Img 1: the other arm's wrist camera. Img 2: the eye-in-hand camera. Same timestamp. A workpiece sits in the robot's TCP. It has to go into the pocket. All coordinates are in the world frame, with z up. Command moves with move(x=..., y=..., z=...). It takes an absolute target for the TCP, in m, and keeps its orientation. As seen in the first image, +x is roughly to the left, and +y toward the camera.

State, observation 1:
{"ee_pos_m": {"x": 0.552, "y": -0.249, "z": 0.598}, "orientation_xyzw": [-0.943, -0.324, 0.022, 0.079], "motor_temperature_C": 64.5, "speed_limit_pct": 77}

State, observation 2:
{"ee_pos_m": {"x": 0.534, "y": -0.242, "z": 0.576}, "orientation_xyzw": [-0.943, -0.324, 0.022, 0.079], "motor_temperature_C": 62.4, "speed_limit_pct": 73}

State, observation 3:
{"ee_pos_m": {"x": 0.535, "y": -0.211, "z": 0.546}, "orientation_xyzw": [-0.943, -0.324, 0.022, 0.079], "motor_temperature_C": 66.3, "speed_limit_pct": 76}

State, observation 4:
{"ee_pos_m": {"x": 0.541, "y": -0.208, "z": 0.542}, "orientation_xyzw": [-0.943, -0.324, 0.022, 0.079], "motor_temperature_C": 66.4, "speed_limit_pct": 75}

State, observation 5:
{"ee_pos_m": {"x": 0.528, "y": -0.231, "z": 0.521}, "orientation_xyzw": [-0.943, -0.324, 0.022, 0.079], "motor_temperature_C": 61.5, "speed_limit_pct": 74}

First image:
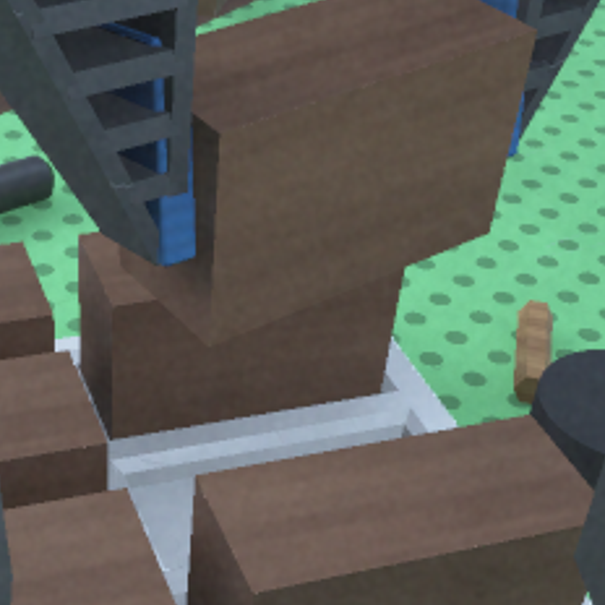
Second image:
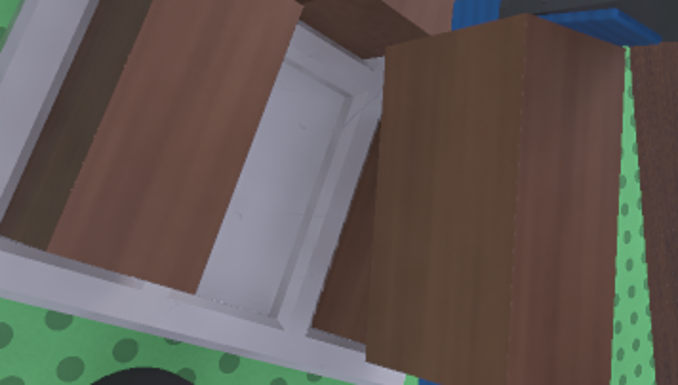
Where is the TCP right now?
{"x": 0.528, "y": -0.231, "z": 0.521}

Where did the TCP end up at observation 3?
{"x": 0.535, "y": -0.211, "z": 0.546}

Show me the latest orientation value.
[-0.943, -0.324, 0.022, 0.079]

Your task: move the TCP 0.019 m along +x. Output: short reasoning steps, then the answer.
Now at {"x": 0.528, "y": -0.231, "z": 0.521}
Move by {"x": 0.019, "y": 0.000, "z": 0.000}
x: 0.528 + 0.019 = 0.547
y: -0.231 + 0.000 = -0.231
z: 0.521 + 0.000 = 0.521
Final answer: move(x=0.547, y=-0.231, z=0.521)
